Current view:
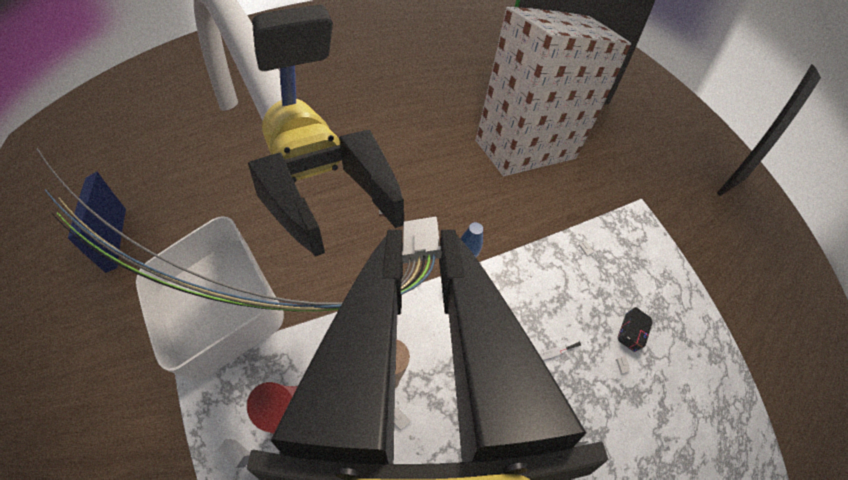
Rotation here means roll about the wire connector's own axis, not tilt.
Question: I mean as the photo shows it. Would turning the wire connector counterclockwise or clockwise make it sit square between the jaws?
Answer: Clockwise
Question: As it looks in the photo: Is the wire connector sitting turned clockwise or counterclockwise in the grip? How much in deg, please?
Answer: Counterclockwise, 12 deg
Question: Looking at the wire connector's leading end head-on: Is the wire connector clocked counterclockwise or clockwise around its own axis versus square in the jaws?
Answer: Clockwise
